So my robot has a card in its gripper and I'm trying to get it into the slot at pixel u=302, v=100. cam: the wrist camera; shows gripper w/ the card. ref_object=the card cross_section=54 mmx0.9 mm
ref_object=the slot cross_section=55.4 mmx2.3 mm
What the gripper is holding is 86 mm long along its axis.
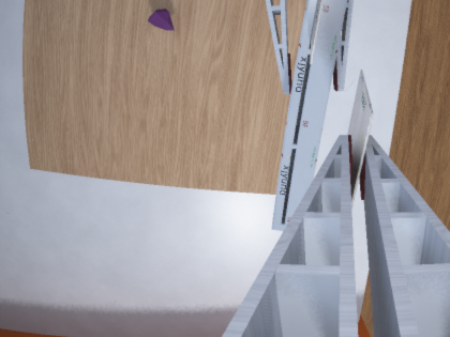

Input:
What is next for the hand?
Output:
Swing the card's tail end 4 degrees right, pivoting on its leading end. Move the card 27.7 mm left and 10.3 mm towards the camera. Then guide it straight in.

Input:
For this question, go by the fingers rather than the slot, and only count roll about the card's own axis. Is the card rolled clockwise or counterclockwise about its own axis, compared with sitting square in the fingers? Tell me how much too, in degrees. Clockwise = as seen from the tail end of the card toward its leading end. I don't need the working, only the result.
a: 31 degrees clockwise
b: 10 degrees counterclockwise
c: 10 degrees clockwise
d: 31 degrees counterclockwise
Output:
c

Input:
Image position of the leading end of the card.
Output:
x=352, y=114

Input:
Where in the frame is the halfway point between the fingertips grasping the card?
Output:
x=355, y=154

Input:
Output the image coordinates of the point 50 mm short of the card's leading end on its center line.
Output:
x=354, y=147

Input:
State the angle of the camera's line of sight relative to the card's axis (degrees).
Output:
17 degrees

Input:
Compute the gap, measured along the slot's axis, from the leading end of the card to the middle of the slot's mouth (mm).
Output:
6.4 mm

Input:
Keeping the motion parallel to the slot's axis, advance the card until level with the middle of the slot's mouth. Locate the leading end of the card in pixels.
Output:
x=351, y=111
